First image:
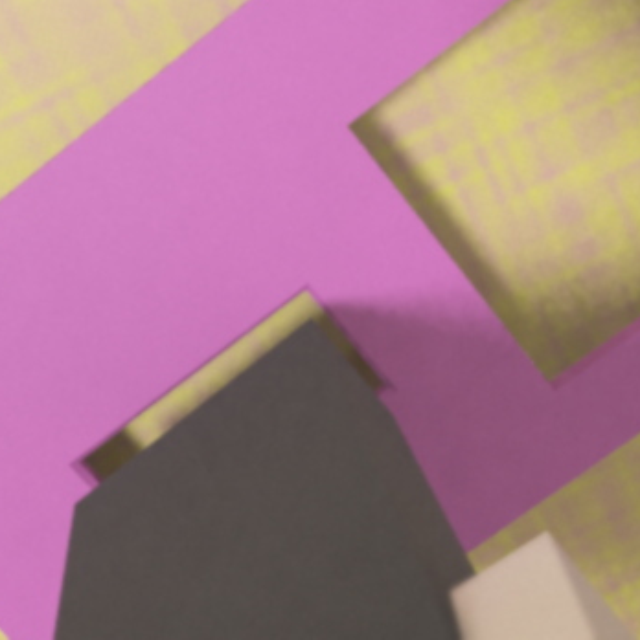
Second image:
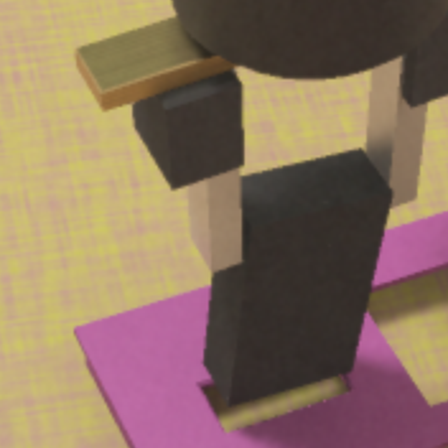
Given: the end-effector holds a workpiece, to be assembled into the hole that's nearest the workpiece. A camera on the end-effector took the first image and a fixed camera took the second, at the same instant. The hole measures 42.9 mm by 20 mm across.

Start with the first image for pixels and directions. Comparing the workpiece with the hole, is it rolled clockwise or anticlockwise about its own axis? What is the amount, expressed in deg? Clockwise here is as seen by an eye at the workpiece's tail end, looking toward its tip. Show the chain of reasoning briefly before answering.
Across its tip, its midline runs from (118, 549) to (352, 366)
Matched to the hole, that would run from (118, 549) to (352, 366)
So it's rolled about 0°
Final answer: 0°
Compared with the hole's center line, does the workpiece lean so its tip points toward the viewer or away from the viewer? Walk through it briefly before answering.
If it were straight, the workpiece would be seen about 30° from end-on
It's seen about 27° from end-on
Its tail end leans 30 - 27 = 3° toward the viewer, so its tip points away from the viewer
Final answer: away
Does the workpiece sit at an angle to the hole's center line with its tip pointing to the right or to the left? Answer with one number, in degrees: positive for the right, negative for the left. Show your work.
Tip at (234, 459)
30 mm back along its center line: (254, 583)
If it were straight, that would be at (241, 596)
The difference has a component of 13.5 px to the right
At about 9.02 px/mm, that's 13.5 / 9.02 = 1.5 mm
Its tail end leans asin(1.5 / 30) = 3° that way, so its tip points to the left
Final answer: -3
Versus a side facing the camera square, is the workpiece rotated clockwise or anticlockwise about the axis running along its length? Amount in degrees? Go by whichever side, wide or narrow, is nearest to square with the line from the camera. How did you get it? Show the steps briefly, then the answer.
Across its tip, its midline runs from (118, 549) to (352, 366)
Square to the camera, that would run from (84, 484) to (381, 433)
So it's rolled about 31° anticlockwise
Final answer: 31° anticlockwise
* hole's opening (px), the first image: (233, 428)
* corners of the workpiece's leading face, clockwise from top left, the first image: (74, 503), (310, 317), (393, 414), (162, 594)
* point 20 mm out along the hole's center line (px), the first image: (236, 502)
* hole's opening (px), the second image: (276, 386)
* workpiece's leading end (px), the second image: (277, 367)
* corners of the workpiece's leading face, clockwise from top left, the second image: (202, 363), (324, 329), (352, 372), (228, 407)
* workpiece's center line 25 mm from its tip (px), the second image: (287, 308)
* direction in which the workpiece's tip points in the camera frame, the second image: [-0.08, 0.56, 0.83]
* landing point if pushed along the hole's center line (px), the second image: (276, 386)
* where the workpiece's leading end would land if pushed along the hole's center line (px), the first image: (233, 428)
